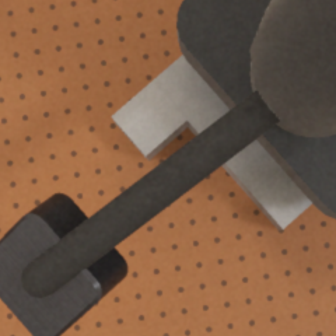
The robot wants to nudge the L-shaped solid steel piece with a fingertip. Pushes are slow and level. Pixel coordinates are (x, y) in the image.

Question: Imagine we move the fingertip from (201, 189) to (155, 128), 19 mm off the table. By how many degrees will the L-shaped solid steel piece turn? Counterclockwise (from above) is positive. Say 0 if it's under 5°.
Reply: -12
